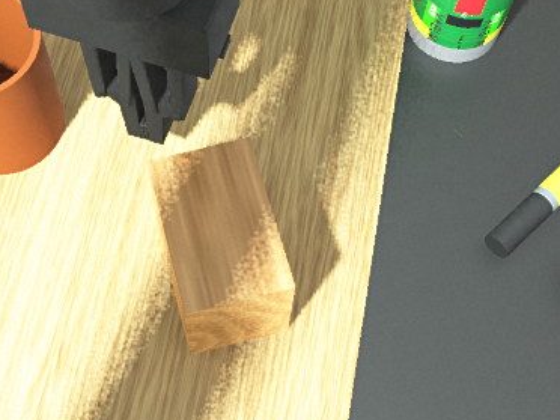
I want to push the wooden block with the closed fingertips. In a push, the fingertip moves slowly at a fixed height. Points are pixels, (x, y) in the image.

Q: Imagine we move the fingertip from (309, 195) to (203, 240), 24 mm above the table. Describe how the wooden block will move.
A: It slides, and turns counterclockwise by about 50° (seen from above).

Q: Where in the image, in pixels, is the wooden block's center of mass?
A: (219, 248)

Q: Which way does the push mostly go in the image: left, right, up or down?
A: left
